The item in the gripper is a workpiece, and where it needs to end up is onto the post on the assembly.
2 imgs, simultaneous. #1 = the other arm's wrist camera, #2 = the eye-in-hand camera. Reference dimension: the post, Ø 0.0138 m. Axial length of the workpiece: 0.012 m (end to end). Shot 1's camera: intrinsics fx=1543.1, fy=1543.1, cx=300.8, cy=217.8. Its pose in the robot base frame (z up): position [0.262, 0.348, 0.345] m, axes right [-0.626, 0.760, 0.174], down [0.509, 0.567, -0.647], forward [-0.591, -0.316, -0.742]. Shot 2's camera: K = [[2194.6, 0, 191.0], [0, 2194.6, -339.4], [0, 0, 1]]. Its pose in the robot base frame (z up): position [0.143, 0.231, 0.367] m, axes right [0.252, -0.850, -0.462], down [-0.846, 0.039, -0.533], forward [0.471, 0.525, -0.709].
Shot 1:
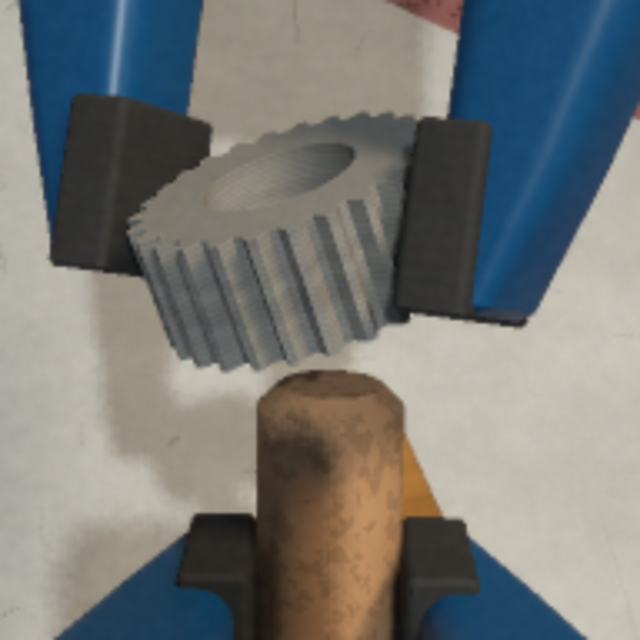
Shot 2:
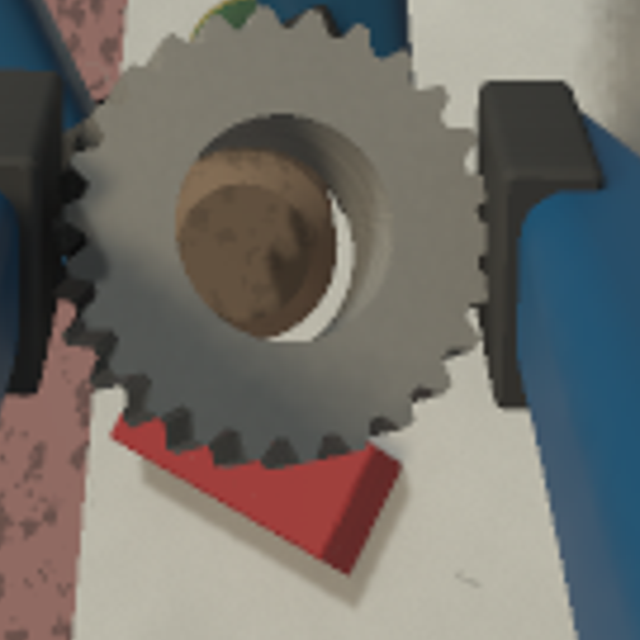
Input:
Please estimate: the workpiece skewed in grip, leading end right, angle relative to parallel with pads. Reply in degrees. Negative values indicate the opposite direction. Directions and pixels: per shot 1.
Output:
11

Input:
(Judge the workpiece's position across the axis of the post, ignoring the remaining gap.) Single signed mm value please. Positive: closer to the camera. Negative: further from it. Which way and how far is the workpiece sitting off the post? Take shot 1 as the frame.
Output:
1.3

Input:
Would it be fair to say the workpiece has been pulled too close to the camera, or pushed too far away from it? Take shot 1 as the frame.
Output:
pulled

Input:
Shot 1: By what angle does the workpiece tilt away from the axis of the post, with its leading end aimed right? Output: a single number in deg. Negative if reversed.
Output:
18

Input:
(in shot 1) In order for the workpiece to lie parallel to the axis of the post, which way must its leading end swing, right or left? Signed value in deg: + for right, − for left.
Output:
-18

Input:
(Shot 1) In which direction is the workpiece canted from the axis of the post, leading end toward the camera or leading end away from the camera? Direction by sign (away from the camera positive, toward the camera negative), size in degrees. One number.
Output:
11

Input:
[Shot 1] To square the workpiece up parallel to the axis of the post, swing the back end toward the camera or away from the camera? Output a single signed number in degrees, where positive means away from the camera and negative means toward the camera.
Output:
11

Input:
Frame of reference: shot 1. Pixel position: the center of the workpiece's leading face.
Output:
(317, 291)

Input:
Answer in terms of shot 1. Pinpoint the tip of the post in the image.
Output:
(330, 383)

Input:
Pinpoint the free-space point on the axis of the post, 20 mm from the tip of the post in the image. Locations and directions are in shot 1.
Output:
(334, 170)

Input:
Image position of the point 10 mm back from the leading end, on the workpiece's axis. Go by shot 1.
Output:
(284, 193)

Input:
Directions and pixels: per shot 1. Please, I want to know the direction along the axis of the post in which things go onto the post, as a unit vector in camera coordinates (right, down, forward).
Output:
[-0.01, 0.99, 0.17]

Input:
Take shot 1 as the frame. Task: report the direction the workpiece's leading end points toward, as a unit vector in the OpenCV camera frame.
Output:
[0.30, 0.89, 0.33]

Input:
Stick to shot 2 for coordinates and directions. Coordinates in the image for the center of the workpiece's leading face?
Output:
(251, 250)

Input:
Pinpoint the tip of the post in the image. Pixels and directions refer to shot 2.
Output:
(243, 251)

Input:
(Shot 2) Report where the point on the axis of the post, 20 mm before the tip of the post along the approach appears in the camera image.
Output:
(239, 310)

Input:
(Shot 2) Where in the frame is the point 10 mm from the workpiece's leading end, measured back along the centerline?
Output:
(280, 229)

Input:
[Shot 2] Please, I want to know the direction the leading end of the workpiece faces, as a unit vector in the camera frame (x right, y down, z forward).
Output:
[-0.16, 0.38, 0.91]

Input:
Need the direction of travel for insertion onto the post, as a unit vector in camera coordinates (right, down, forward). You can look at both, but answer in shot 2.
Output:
[0.04, 0.08, 1.00]

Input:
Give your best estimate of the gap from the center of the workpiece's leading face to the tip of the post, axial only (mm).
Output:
9.0 mm

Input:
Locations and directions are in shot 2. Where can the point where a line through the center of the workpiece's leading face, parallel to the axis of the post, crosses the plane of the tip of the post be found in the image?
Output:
(252, 227)

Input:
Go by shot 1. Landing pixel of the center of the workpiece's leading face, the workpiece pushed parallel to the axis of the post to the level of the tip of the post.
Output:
(316, 387)

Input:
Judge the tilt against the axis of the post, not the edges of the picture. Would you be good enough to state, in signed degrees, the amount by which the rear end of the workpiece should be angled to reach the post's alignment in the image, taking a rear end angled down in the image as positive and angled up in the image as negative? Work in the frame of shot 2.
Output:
+18°

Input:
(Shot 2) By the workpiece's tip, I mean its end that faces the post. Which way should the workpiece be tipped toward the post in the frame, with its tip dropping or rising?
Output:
rising
